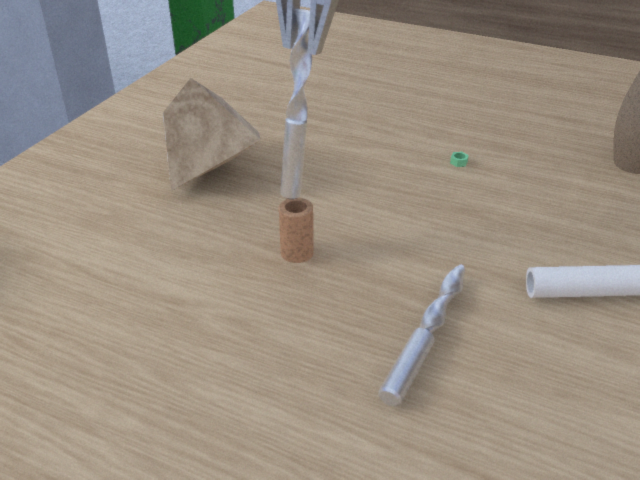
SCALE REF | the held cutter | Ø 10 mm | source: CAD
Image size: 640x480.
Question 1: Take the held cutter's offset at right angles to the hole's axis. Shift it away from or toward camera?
Toward

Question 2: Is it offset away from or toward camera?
Away

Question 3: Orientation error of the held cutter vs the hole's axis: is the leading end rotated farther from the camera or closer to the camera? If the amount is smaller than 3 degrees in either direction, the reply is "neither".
closer

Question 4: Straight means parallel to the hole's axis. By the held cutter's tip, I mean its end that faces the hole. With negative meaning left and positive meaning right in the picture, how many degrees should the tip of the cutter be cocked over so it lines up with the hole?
6°
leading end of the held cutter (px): (290, 195)
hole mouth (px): (295, 206)
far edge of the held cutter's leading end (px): (290, 192)
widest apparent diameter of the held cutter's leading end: 16 px
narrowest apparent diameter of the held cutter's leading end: 7 px
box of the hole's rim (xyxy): [284, 200, 306, 212]
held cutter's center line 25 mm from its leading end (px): (294, 147)
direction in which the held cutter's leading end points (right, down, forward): [-0.09, 0.87, 0.49]
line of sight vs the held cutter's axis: 64 degrees

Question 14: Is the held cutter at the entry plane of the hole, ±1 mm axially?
no
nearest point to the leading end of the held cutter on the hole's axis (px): (295, 198)
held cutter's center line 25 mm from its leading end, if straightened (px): (288, 151)
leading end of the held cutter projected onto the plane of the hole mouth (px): (290, 203)
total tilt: 10 degrees
